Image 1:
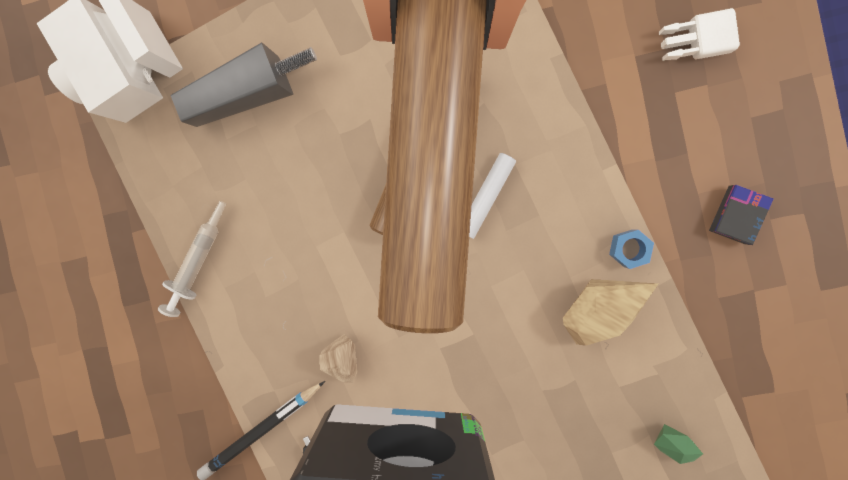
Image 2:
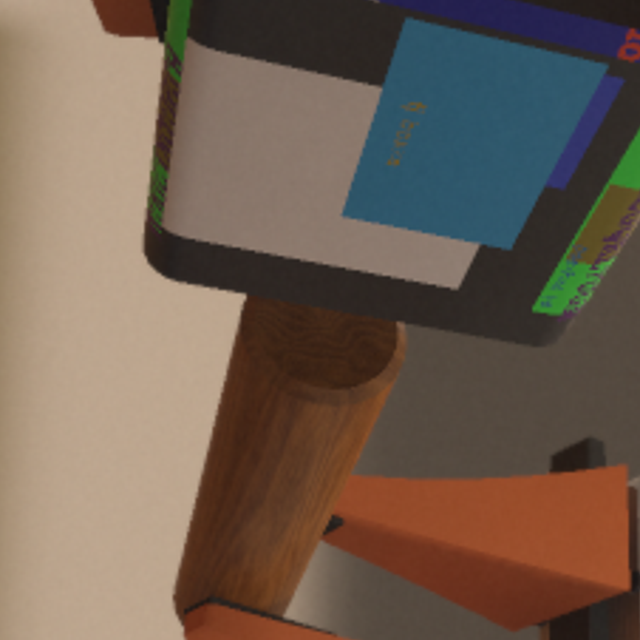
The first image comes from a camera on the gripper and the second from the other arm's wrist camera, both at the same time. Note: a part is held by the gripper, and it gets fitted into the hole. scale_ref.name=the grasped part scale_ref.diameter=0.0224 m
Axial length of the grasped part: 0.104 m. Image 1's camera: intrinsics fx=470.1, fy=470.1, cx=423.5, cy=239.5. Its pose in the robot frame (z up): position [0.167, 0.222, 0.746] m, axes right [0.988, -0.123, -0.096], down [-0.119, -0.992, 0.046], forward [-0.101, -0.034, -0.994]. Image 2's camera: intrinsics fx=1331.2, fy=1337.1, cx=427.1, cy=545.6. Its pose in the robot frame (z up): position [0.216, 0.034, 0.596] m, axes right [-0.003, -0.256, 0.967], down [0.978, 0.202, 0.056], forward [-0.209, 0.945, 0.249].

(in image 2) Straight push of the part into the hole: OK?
Yes. It's lined up and straight, so slide it straight in.
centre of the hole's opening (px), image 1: (411, 443)
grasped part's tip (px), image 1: (420, 324)
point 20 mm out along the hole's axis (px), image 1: (416, 369)
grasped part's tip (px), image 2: (326, 324)
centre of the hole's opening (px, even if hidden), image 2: (381, 169)
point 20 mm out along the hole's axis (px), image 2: (345, 272)
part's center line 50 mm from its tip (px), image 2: (269, 486)
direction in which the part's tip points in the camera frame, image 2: [0.26, -0.38, -0.89]
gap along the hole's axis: 32 mm
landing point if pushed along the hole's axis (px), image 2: (381, 169)
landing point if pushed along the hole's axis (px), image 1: (411, 443)
